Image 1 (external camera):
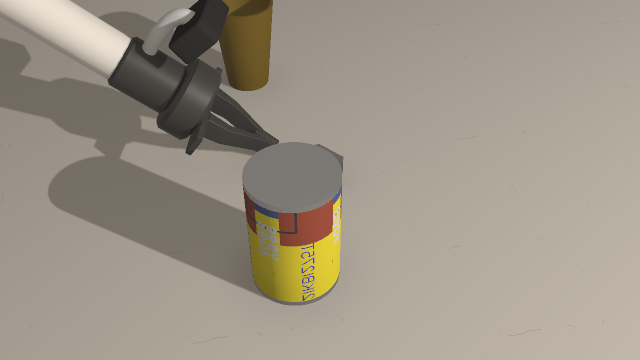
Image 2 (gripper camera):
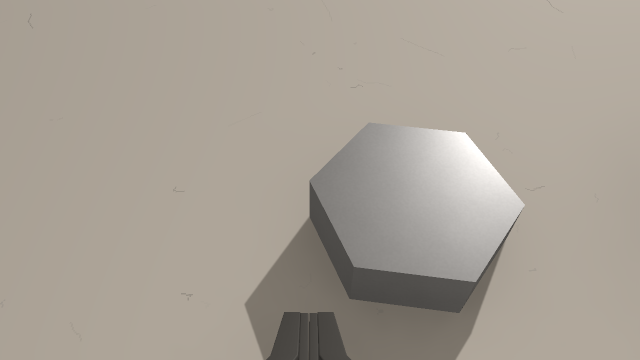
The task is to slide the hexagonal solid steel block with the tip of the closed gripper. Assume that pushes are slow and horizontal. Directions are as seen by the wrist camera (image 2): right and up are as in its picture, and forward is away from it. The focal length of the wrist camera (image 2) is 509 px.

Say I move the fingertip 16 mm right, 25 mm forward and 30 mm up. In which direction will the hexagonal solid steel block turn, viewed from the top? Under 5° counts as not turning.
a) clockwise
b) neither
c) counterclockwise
a
